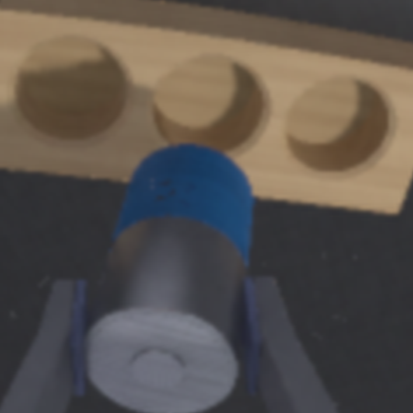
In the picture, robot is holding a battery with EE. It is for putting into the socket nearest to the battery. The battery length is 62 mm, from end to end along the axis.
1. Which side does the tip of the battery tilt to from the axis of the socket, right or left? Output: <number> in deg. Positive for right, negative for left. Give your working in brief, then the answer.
Tip at (190, 196)
50 mm back along its center line: (165, 329)
If it were straight, that would be at (208, 325)
The difference has a component of 43.8 px left
At about 4.61 px/mm, that's 43.8 / 4.61 = 9.5 mm
Its tail end leans asin(9.5 / 50) = 11° that way, so its tip points right
Answer: 11

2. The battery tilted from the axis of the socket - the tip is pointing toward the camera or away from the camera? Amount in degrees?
0°

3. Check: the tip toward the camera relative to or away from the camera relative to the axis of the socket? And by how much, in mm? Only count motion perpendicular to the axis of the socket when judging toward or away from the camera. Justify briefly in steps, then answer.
Tip at (190, 196), socket at (209, 111)
Gap along the axis ≈ 38.8 mm
Pushed straight in, it lands at (180, 125)
Its miss has a component of 8.7 px away from the camera
Scale that way ≈ 2.9 px/mm
Offset = 8.7 / 2.9 = 3.0 mm
Answer: away, 3.0 mm

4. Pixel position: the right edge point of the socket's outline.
(264, 102)

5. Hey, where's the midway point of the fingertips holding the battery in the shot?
(164, 304)

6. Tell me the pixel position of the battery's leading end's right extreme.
(252, 192)

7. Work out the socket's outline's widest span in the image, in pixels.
112 px

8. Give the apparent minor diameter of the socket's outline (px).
98 px

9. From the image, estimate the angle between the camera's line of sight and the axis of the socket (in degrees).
28°

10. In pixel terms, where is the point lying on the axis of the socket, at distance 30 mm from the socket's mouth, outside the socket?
(220, 163)
